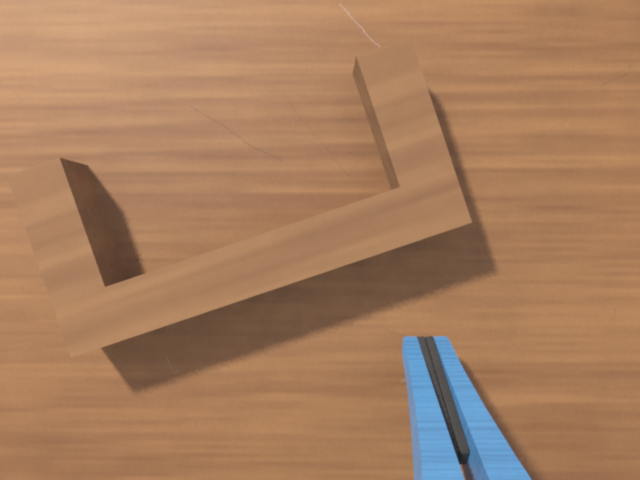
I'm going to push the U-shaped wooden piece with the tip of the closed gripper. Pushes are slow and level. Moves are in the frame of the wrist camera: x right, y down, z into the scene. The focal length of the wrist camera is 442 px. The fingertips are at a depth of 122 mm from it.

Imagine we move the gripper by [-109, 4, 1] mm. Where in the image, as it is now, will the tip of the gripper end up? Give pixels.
[31, 356]

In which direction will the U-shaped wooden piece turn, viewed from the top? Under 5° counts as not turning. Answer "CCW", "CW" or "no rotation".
no rotation
